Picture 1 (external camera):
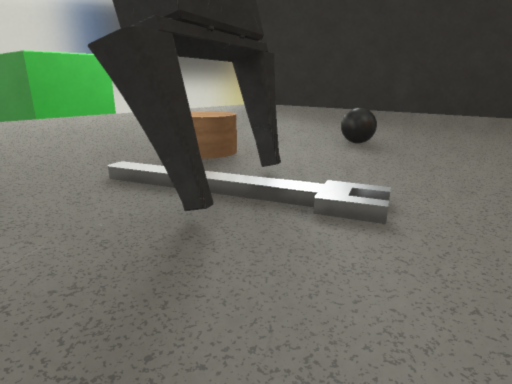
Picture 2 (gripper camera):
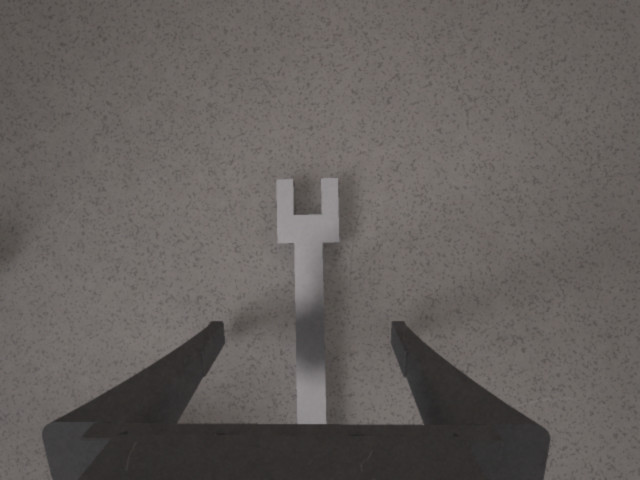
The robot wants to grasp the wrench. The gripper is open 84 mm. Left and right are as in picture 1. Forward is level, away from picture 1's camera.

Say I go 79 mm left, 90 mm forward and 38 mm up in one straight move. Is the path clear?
No
